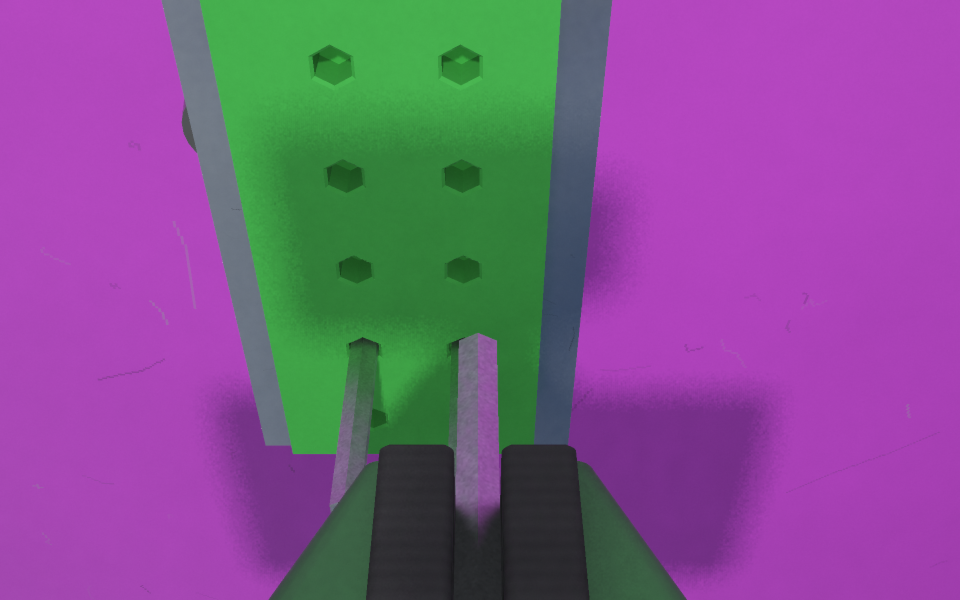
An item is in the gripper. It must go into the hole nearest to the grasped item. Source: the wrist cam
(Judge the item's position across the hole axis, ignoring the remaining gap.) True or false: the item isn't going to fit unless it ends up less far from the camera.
False
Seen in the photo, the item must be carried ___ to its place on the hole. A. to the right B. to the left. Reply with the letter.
B
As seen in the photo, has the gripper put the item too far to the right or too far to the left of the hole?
It has put it too far to the right.
